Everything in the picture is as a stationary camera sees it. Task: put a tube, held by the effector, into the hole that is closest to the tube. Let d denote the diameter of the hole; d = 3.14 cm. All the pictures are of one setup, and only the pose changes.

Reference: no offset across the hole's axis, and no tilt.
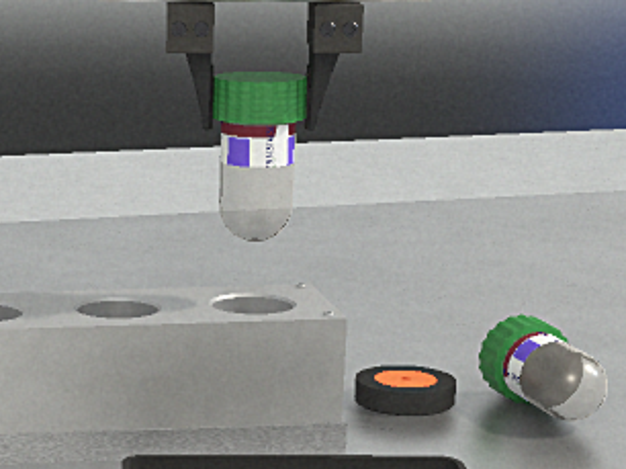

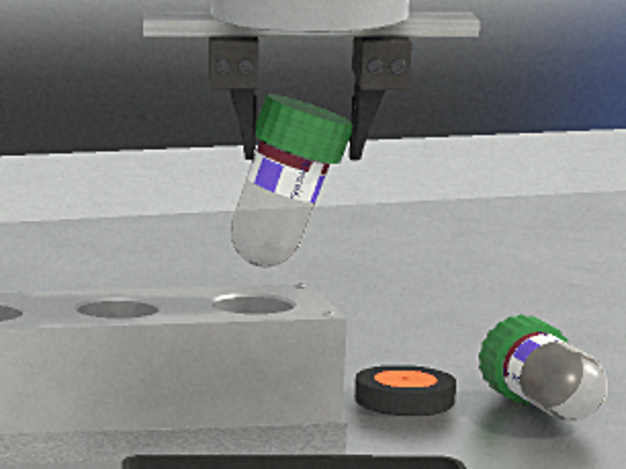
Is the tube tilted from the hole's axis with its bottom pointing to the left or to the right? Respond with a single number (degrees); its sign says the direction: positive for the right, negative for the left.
-18
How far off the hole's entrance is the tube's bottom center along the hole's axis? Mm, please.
16.1 mm

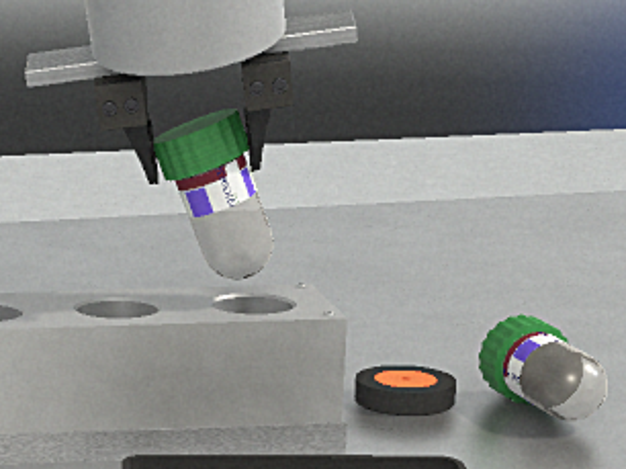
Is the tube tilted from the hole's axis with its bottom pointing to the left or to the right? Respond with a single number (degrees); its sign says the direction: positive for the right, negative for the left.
21
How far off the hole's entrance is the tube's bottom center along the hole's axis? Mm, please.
10.5 mm

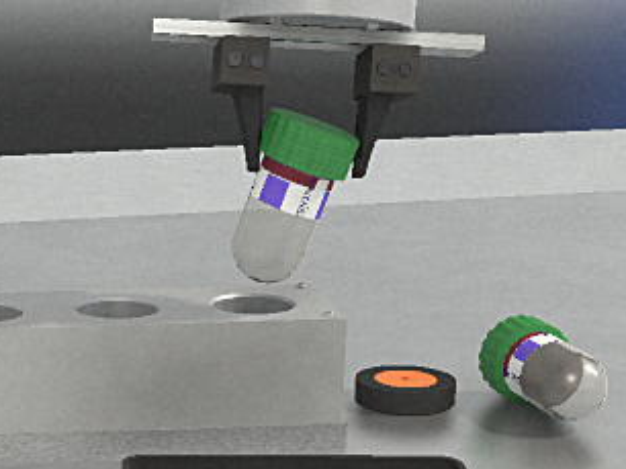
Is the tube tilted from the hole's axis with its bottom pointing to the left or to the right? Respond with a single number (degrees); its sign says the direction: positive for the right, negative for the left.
-19
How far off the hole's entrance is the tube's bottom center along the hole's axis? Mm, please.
12.5 mm

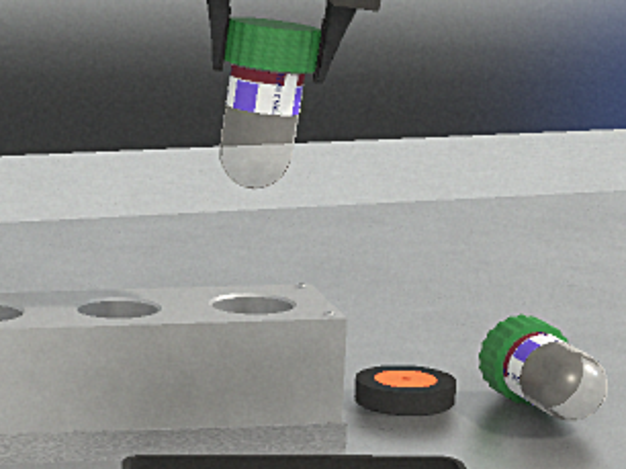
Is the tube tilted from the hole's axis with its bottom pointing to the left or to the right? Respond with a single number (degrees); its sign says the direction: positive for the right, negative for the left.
-7
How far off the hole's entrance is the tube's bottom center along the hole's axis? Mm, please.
43.1 mm

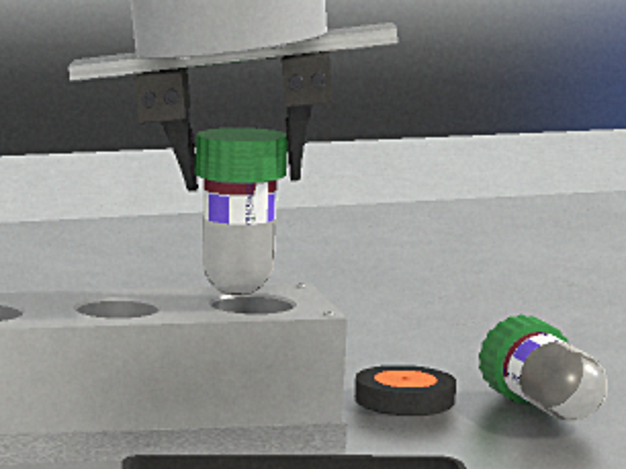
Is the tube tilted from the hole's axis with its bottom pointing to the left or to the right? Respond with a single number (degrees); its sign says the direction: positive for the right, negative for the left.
0
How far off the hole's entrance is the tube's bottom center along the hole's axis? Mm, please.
3.3 mm
